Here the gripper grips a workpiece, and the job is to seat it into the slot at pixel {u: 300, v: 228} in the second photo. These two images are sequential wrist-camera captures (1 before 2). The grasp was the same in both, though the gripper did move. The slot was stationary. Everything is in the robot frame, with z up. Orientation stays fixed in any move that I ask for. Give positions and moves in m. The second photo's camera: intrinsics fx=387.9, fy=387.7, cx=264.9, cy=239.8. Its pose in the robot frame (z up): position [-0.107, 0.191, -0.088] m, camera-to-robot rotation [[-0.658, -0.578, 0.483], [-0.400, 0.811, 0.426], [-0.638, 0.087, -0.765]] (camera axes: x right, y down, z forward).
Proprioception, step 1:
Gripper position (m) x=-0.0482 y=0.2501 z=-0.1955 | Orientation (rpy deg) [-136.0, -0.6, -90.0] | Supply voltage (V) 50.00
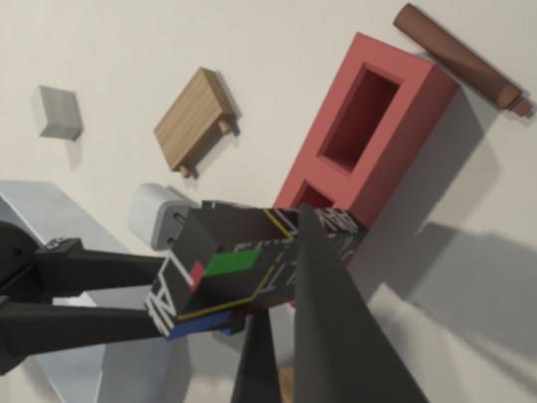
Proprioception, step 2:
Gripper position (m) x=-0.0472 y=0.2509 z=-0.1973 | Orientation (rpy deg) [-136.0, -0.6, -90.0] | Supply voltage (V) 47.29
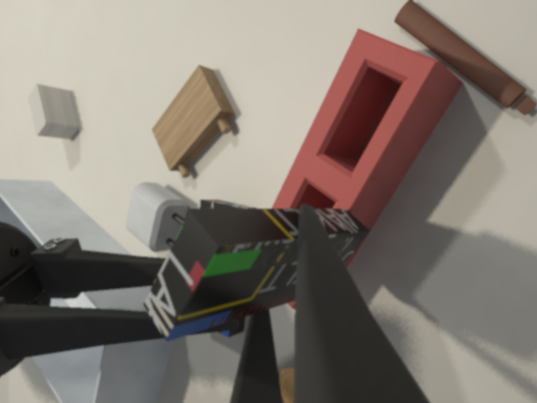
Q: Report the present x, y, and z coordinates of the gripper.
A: x=-0.0472 y=0.2509 z=-0.1973

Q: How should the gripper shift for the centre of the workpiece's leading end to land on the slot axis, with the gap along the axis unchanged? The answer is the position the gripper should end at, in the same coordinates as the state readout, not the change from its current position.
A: x=-0.0280 y=0.2524 z=-0.1973
